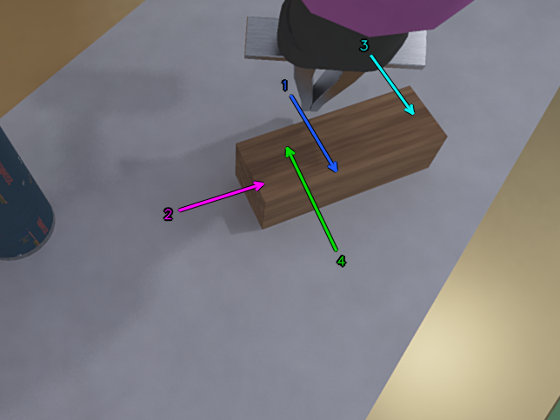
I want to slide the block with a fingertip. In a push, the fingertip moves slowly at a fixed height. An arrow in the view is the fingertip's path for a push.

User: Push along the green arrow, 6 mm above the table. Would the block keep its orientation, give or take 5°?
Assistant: No
